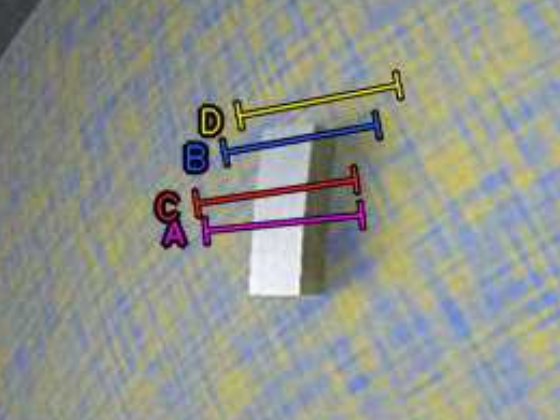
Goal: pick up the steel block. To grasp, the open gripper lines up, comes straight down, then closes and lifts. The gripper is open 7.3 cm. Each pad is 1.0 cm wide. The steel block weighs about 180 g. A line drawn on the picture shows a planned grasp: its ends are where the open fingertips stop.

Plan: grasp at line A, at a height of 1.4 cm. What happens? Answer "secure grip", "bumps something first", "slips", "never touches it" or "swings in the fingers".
secure grip
